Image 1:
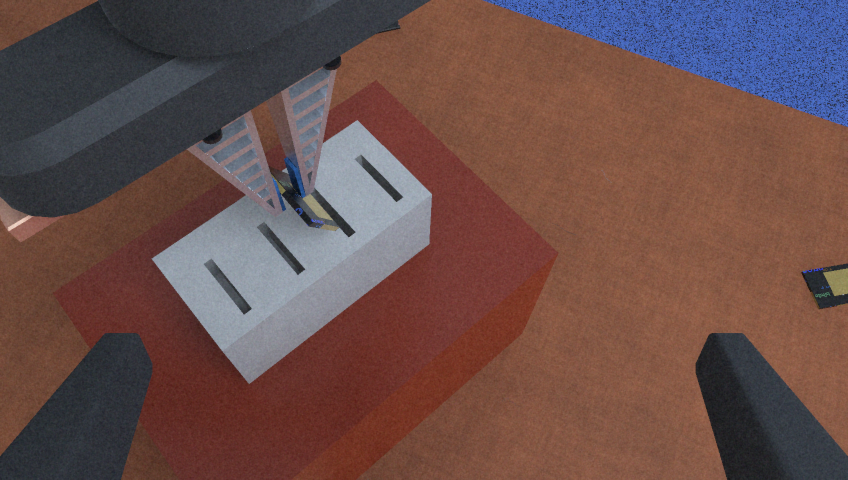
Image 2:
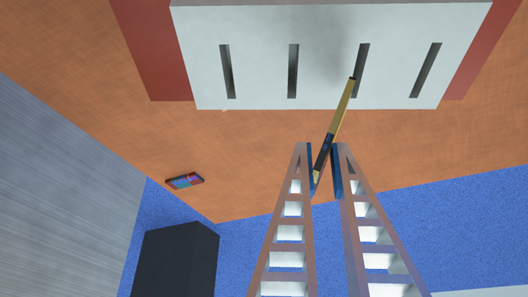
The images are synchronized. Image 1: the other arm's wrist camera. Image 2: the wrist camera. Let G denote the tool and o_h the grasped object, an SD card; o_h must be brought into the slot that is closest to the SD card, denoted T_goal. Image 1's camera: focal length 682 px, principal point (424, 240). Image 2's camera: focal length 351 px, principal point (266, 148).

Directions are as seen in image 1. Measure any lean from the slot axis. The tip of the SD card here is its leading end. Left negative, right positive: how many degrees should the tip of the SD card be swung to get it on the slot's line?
-14°
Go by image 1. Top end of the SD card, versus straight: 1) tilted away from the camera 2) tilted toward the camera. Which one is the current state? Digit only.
2
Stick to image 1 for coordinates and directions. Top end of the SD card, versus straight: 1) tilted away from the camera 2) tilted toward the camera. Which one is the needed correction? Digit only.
1
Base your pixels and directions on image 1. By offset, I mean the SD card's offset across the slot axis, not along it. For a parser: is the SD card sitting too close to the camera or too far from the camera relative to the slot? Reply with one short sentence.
It is too close to the camera.
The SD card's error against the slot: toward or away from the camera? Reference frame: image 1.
Toward
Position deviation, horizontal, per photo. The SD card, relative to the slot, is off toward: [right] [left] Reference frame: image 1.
Left
